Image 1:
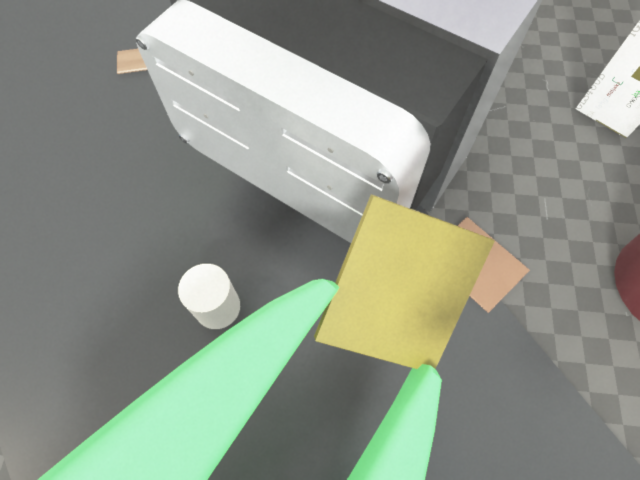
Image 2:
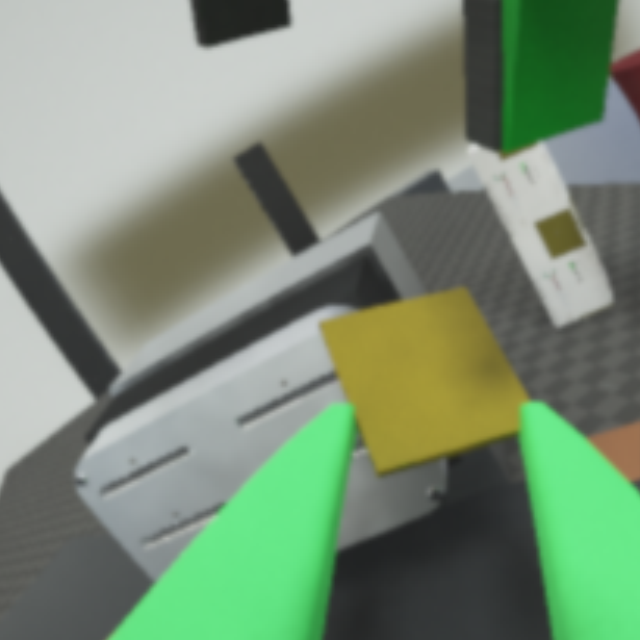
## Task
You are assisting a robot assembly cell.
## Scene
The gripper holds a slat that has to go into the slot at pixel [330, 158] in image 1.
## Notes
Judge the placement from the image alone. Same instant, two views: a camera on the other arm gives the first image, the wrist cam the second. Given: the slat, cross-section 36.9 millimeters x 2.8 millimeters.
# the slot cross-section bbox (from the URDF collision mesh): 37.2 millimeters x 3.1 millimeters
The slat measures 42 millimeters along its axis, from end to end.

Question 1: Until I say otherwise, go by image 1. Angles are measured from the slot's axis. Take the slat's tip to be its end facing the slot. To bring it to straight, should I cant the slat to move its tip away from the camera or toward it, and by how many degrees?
Tip away from the camera, 32°
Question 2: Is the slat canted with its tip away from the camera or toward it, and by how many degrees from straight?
Tip toward the camera, 32°
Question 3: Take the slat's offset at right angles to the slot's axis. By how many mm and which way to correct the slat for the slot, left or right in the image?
34.1 mm left
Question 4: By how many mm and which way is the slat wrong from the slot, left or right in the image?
34.1 mm right
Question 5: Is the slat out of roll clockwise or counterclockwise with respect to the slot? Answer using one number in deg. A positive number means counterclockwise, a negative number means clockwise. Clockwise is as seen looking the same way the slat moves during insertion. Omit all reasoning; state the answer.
-28
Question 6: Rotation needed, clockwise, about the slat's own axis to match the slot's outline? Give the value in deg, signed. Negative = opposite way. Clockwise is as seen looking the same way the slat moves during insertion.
-28
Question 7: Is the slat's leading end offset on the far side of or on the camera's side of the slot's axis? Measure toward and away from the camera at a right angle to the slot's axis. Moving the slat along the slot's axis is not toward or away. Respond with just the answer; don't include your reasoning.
camera's side
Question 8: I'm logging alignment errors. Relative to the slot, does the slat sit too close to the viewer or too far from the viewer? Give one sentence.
It sits too close to the viewer.
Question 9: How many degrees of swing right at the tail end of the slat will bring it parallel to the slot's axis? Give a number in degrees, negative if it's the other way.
-14
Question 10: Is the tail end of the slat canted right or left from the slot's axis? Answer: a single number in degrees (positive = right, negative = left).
14
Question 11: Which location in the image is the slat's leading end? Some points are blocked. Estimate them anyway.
(434, 217)
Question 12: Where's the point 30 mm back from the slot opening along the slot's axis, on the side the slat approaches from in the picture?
(273, 229)
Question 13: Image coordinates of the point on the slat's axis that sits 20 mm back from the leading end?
(405, 285)
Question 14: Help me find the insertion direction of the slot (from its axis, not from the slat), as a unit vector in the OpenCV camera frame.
[0.56, -0.75, 0.35]
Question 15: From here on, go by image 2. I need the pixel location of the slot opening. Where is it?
(293, 396)
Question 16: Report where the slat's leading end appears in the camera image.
(393, 306)
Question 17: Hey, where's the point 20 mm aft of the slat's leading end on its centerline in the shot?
(423, 369)
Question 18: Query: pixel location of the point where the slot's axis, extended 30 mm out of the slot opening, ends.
(271, 457)
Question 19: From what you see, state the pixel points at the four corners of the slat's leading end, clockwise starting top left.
(318, 320), (465, 286), (463, 293), (318, 328)
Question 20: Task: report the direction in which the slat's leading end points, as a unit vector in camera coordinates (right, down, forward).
[-0.36, -0.76, 0.54]
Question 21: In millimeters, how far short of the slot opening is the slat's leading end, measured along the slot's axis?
7.4 mm
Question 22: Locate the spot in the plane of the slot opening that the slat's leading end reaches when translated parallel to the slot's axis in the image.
(394, 295)
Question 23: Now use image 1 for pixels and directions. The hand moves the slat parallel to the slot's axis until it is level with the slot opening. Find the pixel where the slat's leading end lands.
(447, 197)
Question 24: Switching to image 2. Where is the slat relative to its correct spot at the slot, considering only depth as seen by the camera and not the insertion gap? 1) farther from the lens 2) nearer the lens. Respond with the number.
2
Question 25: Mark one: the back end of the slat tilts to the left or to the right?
right
